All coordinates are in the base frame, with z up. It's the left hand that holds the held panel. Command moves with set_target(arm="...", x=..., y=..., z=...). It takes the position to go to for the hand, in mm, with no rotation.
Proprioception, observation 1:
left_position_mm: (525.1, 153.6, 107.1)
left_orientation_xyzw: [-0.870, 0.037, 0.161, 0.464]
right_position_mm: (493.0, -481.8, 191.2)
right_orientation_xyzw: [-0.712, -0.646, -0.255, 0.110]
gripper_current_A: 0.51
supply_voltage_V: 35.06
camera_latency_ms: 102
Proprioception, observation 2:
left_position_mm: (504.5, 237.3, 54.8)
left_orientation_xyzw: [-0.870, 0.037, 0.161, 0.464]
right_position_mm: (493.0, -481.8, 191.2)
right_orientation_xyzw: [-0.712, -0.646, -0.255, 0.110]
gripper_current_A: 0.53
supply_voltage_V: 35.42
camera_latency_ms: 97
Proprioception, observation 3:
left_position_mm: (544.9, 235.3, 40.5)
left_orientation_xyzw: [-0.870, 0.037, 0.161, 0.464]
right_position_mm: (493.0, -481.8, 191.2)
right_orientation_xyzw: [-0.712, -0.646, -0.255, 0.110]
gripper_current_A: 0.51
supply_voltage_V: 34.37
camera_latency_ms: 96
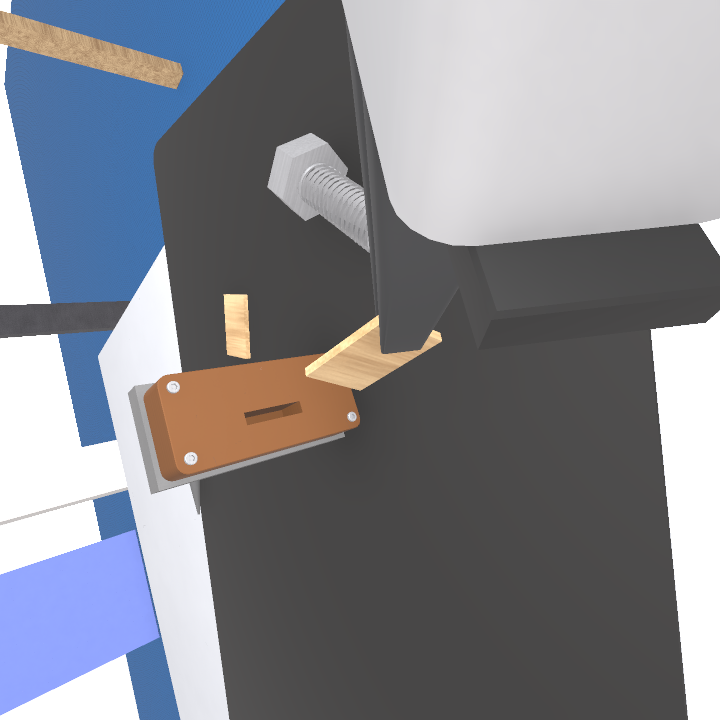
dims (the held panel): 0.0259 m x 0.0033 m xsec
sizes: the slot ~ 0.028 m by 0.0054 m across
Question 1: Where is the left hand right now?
(544.9, 235.3, 40.5)
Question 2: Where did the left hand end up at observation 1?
(525.1, 153.6, 107.1)
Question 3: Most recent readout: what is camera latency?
96 ms
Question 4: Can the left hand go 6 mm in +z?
set_target(arm="left", x=544.9, y=235.3, z=46.5)
